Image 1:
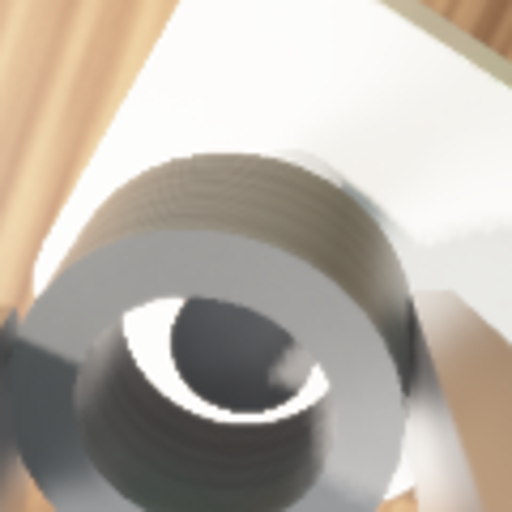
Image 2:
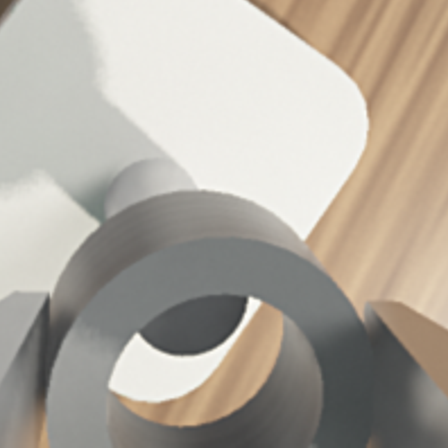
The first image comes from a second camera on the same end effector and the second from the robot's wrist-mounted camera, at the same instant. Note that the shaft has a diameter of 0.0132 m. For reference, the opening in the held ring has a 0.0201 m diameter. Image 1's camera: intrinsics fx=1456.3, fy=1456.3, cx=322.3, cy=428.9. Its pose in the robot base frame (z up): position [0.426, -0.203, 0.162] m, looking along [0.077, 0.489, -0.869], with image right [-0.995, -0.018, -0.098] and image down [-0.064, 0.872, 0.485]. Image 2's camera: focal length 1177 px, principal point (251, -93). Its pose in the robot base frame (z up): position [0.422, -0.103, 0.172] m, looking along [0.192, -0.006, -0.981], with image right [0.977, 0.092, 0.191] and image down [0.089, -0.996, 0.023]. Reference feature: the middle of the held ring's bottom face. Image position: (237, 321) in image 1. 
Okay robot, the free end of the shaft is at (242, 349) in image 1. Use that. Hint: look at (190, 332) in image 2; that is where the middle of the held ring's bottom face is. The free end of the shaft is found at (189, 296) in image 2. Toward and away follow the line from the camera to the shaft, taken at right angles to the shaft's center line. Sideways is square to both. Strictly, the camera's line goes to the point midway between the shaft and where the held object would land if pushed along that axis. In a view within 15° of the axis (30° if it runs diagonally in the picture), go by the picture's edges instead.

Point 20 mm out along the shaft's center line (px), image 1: (203, 463)
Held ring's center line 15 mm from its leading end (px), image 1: (208, 403)
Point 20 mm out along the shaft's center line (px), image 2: (220, 373)
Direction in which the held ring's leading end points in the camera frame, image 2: [-0.19, -0.02, 0.98]
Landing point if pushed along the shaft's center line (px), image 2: (188, 327)
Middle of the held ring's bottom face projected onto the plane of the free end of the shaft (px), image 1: (239, 314)

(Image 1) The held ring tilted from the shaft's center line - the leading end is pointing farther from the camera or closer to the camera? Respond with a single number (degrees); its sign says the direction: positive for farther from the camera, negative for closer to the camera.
0

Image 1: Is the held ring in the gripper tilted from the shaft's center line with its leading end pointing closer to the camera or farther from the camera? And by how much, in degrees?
0 degrees

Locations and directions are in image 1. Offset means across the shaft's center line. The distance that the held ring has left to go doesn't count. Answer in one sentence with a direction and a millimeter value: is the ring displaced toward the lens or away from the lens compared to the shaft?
It is displaced 3.1 mm toward the lens.

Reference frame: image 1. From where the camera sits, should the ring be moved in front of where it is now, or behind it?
behind
